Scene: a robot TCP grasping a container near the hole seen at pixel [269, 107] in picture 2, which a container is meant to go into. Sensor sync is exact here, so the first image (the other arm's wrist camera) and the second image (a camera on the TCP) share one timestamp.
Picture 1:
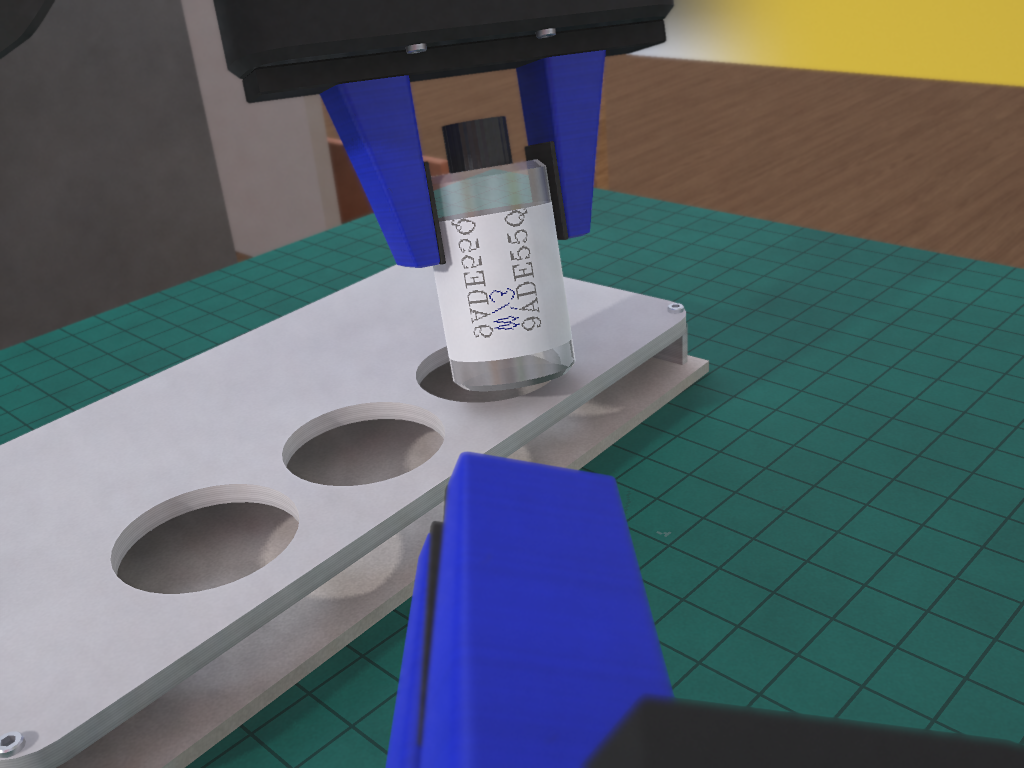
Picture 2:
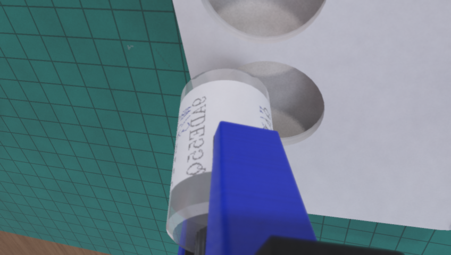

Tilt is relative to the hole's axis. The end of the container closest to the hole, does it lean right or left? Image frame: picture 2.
It leans left.
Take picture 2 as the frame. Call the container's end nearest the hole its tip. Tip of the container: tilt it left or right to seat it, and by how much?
Right by 15°
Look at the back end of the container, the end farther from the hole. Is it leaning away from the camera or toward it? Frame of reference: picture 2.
Away
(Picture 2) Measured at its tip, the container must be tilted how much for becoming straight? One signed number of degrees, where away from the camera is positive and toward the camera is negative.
+4°
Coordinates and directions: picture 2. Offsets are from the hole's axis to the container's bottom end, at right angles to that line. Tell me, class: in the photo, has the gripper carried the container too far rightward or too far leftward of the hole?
It has carried it too far leftward.
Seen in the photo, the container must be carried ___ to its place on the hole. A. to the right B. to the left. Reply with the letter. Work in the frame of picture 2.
A
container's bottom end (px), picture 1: (515, 376)
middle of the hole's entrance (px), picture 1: (488, 367)
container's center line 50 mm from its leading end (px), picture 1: (484, 191)
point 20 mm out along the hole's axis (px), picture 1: (481, 302)
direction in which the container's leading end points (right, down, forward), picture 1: [0.16, 0.97, 0.21]
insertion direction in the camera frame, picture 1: [0.08, 0.88, 0.46]
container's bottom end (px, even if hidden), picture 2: (225, 98)
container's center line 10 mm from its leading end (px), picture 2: (225, 117)
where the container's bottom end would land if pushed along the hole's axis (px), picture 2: (227, 92)
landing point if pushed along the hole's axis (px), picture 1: (516, 390)
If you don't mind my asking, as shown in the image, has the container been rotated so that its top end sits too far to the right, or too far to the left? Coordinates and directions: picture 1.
Its top end sits 4° too far to the left.
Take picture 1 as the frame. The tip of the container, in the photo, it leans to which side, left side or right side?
right
